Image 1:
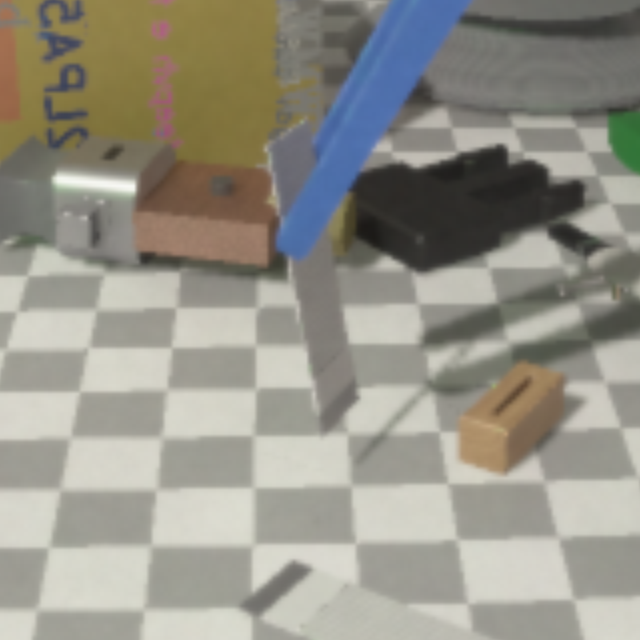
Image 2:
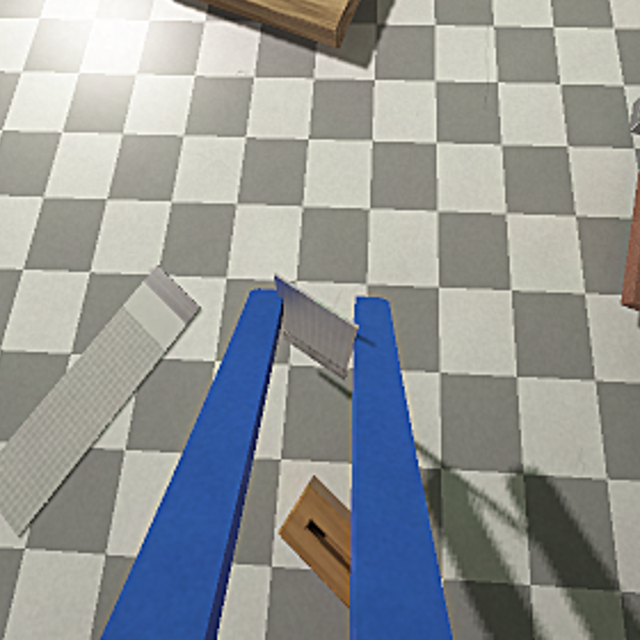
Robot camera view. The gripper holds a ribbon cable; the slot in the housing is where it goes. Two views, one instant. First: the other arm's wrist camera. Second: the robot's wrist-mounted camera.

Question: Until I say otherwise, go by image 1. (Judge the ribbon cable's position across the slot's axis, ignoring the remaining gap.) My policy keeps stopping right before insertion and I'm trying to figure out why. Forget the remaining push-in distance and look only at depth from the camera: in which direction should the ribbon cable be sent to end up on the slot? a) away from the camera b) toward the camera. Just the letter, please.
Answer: a
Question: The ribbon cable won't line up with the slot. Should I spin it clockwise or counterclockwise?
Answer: Spin it 8° clockwise.
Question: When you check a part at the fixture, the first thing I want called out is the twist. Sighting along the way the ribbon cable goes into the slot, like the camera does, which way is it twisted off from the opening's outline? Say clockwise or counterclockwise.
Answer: counterclockwise
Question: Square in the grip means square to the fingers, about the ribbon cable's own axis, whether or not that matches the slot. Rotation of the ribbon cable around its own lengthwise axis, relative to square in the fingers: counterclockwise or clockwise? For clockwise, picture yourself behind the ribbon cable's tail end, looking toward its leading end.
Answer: Clockwise
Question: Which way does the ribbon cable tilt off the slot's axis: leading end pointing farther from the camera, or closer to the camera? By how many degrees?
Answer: Closer, 5°
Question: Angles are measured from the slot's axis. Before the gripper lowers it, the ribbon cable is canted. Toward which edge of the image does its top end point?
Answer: Left
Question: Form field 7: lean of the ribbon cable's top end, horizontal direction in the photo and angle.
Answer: Left, 10°
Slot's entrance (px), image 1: [514, 394]
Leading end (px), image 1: [340, 417]
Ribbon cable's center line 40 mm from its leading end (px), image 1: [296, 178]
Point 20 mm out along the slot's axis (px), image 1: [520, 284]
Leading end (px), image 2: [314, 358]
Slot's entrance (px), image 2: [340, 557]
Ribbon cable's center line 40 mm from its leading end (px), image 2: [315, 312]
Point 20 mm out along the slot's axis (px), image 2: [329, 596]
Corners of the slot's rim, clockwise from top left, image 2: [311, 520], [376, 588], [372, 596], [306, 528]
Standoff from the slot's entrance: 0.4 mm
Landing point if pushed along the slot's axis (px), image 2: [315, 358]
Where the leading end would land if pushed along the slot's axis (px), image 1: [340, 419]
